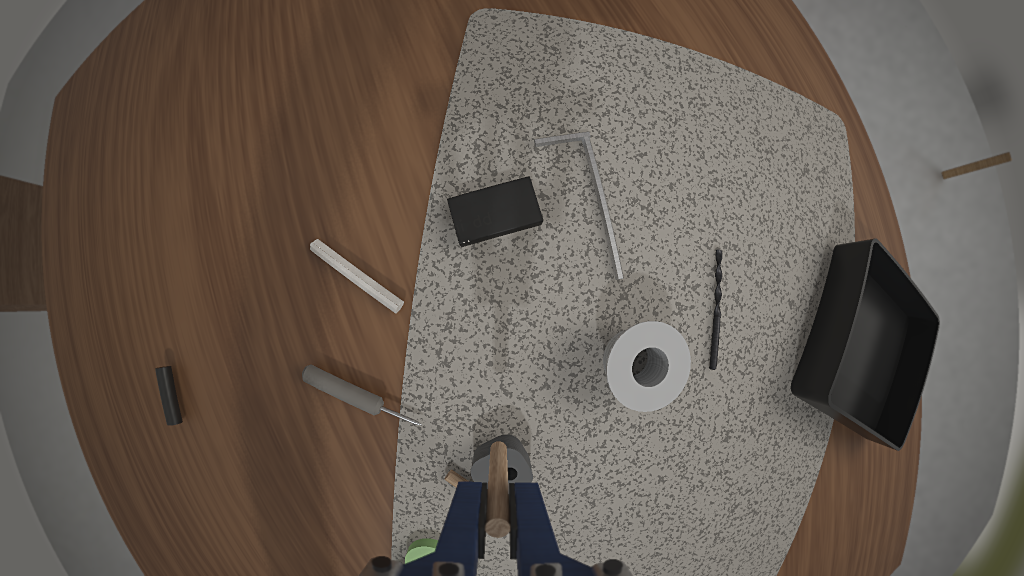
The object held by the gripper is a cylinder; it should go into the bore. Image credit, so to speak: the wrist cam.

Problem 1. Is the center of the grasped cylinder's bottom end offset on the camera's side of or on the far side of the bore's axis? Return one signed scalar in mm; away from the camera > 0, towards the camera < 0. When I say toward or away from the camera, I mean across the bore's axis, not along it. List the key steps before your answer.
Leading end at (498, 448), bore at (509, 474)
Gap along the axis ≈ 16.4 mm
Pushed straight in, it lands at (498, 436)
Its miss has a component of 38.2 px towards the camera
Scale that way ≈ 1.81 px/mm
Offset = 38.2 / 1.81 = 21.1 mm
So: -21.1
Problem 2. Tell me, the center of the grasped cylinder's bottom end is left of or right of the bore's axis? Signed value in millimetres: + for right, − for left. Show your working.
Leading end at (498, 448), bore at (509, 474)
Gap along the axis ≈ 16.4 mm
Pushed straight in, it lands at (498, 436)
Its miss has a component of 10.2 px left
Scale that way ≈ 2.03 px/mm
Offset = 10.2 / 2.03 = 5.0 mm
So: -5.0
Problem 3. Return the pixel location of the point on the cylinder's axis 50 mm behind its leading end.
(497, 505)
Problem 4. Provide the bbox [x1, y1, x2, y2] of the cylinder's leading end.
[490, 441, 506, 456]
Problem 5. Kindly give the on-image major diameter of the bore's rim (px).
15 px
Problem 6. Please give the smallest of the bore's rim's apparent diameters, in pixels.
13 px
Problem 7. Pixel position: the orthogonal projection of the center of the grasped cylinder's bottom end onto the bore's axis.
(510, 489)
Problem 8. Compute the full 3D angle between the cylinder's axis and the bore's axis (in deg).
0°
